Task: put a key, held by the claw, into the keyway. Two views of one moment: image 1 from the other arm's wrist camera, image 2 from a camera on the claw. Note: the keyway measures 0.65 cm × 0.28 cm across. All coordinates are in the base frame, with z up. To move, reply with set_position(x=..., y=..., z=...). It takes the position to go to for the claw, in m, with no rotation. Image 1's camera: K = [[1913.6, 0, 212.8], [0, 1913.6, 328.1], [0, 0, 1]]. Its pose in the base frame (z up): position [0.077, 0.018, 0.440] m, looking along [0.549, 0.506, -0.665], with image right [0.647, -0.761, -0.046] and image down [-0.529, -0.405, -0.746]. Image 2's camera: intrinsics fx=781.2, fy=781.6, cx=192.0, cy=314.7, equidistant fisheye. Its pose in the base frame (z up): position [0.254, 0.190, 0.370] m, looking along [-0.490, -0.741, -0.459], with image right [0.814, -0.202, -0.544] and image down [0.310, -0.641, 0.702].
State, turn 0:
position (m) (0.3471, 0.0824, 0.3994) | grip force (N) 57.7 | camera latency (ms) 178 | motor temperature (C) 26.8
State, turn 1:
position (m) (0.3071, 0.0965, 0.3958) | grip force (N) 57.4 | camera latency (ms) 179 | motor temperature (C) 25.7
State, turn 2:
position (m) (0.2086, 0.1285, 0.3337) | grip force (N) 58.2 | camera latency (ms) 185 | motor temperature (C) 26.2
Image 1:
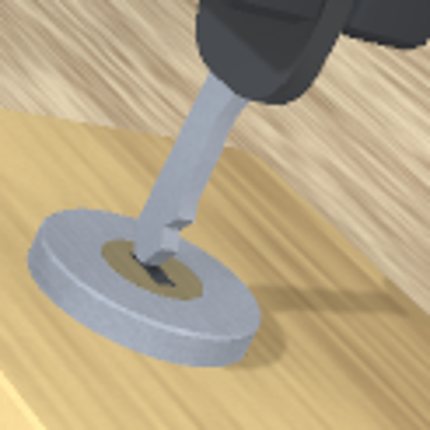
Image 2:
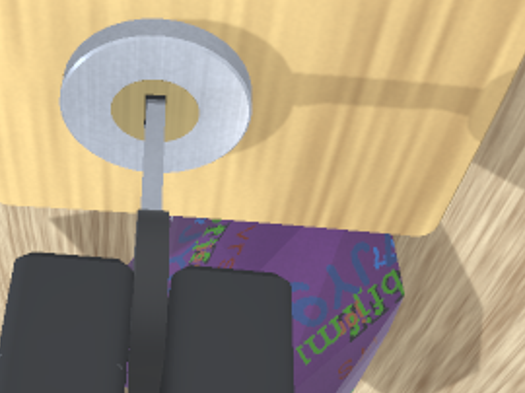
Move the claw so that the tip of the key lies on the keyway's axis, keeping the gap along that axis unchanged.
set_position(x=0.2080, y=0.1270, z=0.3337)

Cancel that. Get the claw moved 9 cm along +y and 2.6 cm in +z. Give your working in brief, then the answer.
Now at (0.2086, 0.1285, 0.3337)
Move by (0.0000, 0.0900, 0.0260)
x: 0.2086 + 0.0000 = 0.2086
y: 0.1285 + 0.0900 = 0.2185
z: 0.3337 + 0.0260 = 0.3597
Answer: set_position(x=0.2086, y=0.2185, z=0.3597)

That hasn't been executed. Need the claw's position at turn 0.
(0.3471, 0.0824, 0.3994)
